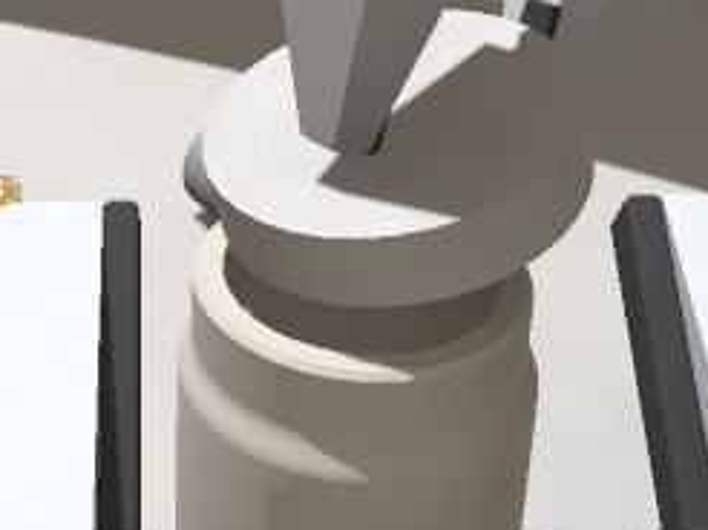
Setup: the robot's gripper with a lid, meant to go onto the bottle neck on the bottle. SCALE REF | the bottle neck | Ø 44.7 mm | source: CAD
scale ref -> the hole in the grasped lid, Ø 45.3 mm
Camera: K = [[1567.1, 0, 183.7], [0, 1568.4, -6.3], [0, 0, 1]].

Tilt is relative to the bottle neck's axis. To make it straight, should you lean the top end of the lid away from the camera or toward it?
away
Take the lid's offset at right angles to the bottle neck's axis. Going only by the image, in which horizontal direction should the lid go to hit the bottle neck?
Leftward
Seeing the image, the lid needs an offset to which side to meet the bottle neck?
The left
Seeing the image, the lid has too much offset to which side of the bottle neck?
The right
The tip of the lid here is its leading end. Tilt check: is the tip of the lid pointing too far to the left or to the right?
right
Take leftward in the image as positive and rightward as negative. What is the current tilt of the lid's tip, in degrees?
-13°
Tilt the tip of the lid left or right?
Left
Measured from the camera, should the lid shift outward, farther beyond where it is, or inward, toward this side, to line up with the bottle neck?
Inward
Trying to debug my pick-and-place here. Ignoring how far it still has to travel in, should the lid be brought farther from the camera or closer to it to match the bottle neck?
Closer
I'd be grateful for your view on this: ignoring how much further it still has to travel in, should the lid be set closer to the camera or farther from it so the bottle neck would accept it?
closer
